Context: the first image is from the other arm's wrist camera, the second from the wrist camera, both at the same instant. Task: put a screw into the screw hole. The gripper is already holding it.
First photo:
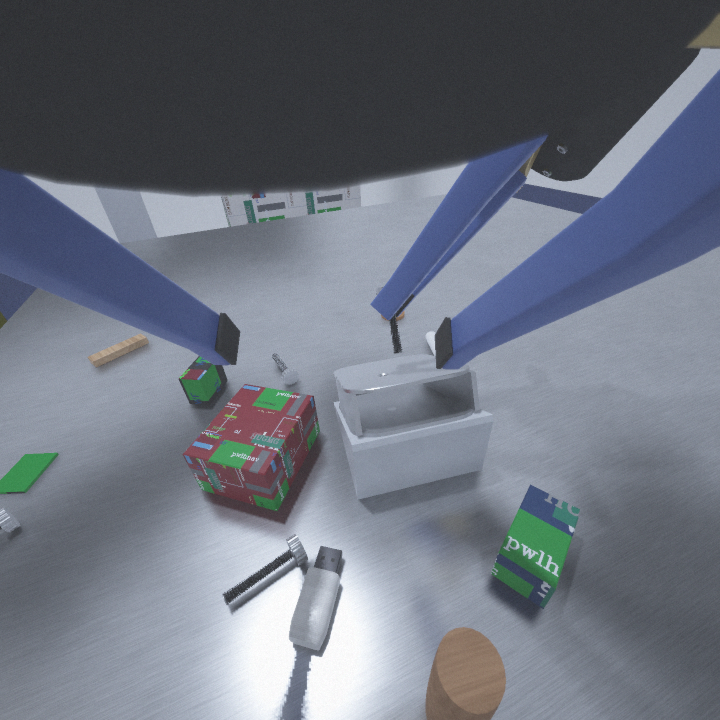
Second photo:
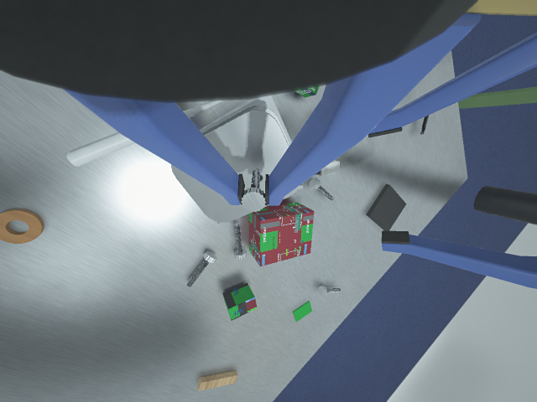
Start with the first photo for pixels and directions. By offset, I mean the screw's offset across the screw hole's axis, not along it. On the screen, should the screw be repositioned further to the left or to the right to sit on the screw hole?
It should be repositioned further to the left.
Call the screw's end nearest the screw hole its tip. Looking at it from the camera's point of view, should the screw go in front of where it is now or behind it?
behind
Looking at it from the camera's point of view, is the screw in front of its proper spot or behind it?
front
